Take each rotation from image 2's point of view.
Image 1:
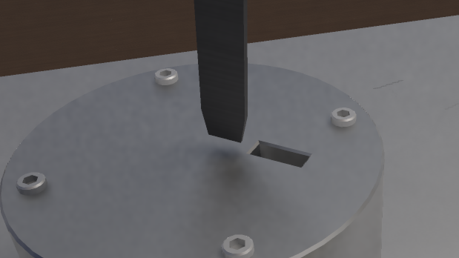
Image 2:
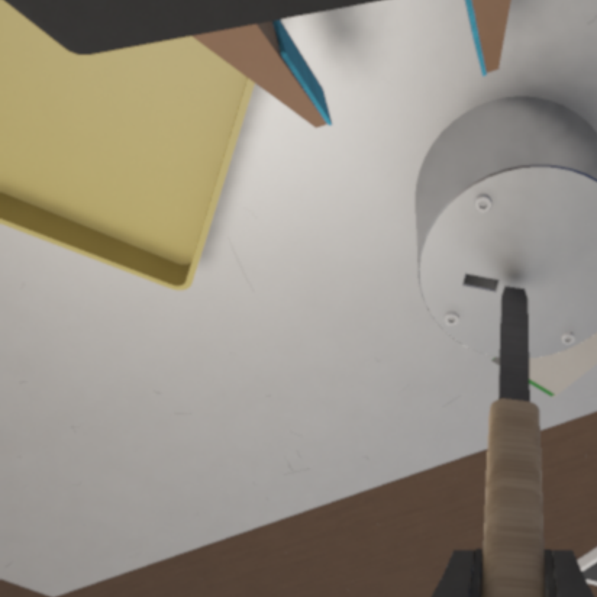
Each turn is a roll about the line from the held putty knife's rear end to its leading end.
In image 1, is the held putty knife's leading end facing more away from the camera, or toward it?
Away
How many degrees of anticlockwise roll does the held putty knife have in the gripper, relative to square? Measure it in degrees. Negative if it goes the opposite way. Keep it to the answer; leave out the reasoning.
-8
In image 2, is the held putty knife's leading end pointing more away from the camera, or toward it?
Away
